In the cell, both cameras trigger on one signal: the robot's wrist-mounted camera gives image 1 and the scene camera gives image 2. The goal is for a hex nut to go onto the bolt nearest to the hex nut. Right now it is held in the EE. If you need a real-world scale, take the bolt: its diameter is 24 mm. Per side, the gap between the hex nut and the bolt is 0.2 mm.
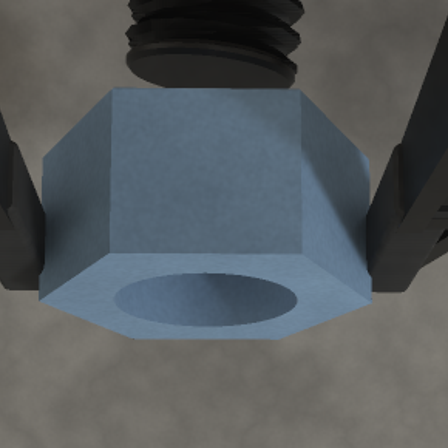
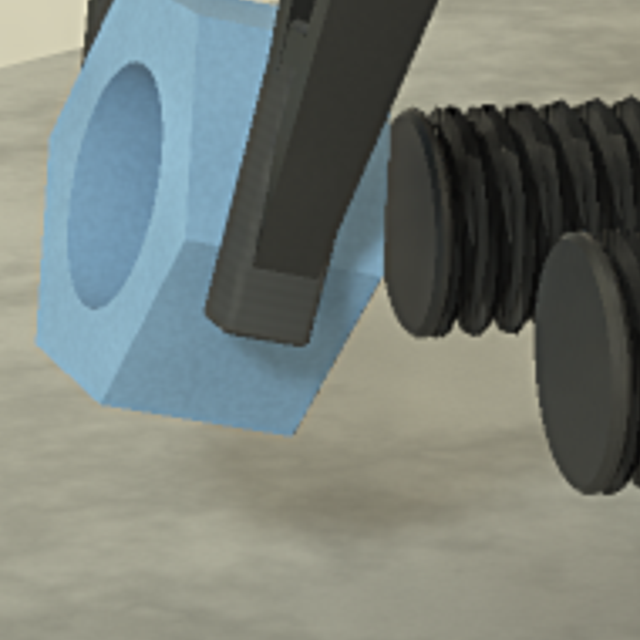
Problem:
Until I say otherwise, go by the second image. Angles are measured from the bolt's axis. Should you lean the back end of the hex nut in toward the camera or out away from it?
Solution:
away
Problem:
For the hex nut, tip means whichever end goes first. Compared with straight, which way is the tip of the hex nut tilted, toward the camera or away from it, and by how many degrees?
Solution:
Away from the camera, 9°
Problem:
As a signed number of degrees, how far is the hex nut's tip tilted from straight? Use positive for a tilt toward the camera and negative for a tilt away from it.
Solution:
-9°
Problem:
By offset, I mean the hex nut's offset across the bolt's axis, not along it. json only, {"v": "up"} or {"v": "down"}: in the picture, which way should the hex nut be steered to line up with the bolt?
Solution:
{"v": "down"}
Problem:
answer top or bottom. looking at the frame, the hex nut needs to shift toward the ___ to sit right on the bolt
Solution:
bottom
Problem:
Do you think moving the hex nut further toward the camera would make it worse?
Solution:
Yes
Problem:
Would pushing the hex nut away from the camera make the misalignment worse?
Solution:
No
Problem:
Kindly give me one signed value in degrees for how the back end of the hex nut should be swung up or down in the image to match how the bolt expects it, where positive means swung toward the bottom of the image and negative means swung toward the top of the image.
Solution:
+13°
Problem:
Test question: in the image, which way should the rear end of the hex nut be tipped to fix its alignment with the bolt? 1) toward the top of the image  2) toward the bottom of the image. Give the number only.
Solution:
2
